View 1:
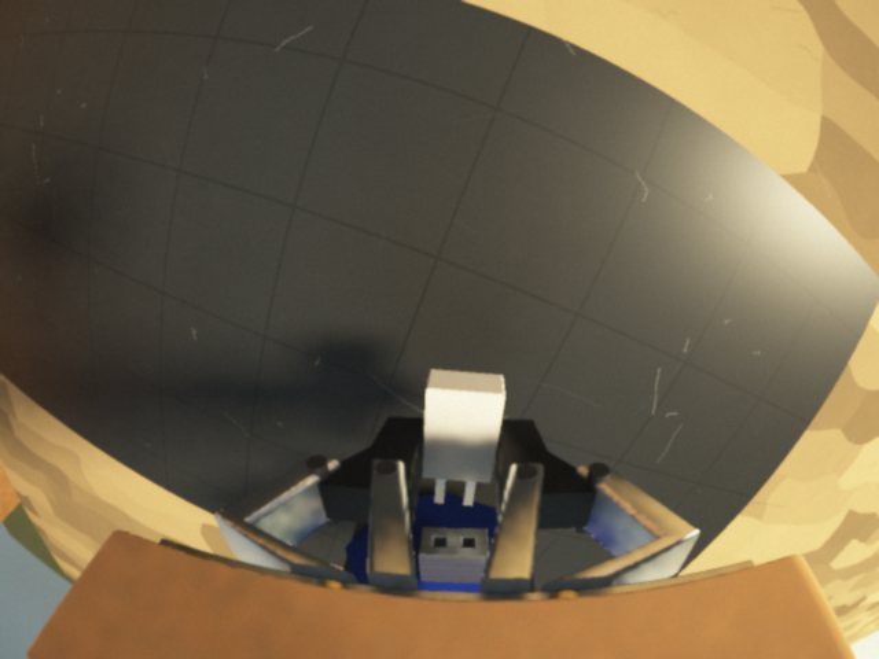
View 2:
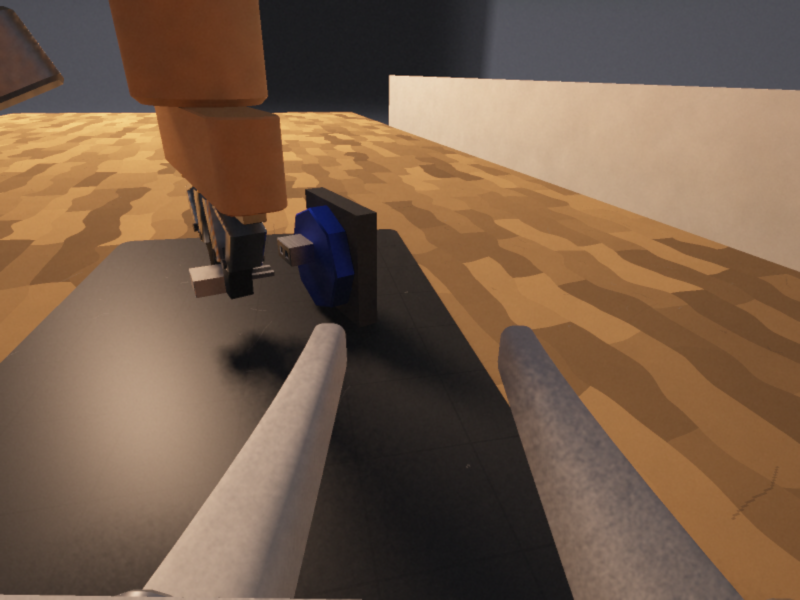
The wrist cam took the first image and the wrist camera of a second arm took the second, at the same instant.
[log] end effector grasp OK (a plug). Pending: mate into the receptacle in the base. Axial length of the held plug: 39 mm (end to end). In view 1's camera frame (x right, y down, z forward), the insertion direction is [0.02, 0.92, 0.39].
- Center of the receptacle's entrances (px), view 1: (454, 541)
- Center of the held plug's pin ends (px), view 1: (453, 501)
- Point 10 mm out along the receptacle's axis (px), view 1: (454, 518)
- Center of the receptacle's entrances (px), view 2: (283, 252)
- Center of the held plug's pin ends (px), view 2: (271, 270)
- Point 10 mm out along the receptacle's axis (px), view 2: (265, 255)
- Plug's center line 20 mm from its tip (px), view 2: (233, 276)
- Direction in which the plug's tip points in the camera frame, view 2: [0.87, -0.19, 0.46]
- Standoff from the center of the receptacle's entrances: 7.7 mm
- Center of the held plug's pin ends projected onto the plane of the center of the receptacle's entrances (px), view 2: (285, 267)
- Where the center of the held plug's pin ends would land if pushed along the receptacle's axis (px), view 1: (453, 518)
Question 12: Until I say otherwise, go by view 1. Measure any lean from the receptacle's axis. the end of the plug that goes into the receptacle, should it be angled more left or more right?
right
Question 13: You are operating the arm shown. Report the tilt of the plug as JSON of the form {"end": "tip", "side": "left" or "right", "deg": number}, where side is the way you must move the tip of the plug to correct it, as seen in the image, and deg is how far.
{"end": "tip", "side": "right", "deg": 4}
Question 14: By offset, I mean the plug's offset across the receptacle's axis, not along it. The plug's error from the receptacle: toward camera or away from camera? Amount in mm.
Away from camera, 8.7 mm.
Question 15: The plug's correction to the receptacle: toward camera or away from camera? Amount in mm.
Toward camera, 8.7 mm.
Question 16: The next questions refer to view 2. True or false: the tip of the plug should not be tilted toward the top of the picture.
False
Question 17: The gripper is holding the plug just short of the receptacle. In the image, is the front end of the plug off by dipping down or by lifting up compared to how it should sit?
down
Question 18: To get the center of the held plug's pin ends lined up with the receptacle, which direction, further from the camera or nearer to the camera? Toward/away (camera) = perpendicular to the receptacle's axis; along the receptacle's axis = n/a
Nearer
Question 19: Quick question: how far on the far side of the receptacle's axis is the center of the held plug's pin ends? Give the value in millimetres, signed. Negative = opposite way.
2.8
